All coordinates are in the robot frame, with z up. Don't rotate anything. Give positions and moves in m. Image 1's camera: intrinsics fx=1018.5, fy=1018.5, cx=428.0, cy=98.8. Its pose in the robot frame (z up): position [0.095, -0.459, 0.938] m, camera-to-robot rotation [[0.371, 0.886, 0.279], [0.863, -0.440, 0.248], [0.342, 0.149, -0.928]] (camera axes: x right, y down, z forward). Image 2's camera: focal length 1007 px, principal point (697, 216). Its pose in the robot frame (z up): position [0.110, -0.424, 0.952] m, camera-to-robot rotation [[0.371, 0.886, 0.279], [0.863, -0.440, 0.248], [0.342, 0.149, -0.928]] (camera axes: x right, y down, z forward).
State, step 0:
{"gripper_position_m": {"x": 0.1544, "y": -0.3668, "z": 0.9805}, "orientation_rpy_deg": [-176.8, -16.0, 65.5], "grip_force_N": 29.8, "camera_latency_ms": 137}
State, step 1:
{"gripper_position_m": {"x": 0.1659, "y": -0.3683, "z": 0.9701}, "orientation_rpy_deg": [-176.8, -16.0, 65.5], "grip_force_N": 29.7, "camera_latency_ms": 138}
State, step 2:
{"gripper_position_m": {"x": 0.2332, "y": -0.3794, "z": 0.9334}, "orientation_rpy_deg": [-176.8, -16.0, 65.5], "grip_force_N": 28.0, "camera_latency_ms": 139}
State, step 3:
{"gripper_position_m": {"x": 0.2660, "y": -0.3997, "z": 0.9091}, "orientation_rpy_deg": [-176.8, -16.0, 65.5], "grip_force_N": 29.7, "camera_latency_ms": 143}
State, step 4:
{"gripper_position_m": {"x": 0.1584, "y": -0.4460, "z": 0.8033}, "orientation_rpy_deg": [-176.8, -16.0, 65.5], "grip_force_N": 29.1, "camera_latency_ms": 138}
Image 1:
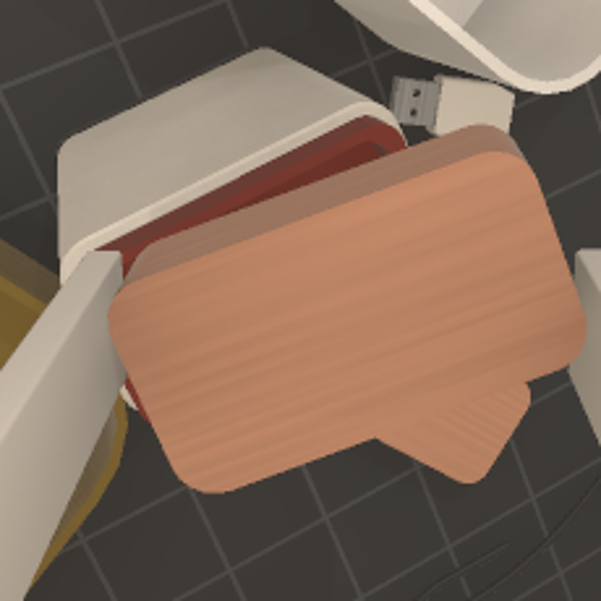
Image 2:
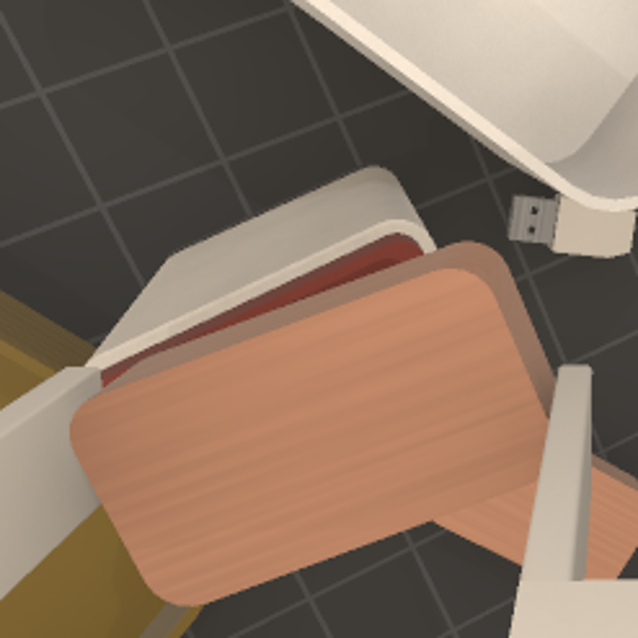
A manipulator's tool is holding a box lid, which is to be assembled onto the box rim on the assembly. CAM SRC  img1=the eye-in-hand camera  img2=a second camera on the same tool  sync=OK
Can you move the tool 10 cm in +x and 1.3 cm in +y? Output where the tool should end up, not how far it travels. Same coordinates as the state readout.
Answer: {"x": 0.2584, "y": -0.4330, "z": 0.8033}

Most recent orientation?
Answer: [-176.8, -16.0, 65.5]

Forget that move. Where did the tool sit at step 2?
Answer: {"x": 0.2332, "y": -0.3794, "z": 0.9334}
